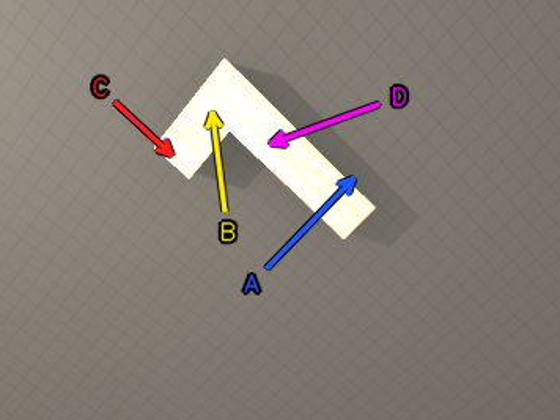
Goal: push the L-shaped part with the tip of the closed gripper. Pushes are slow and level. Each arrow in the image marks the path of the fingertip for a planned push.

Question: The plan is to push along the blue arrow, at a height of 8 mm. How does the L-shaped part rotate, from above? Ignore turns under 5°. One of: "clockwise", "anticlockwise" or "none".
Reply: anticlockwise
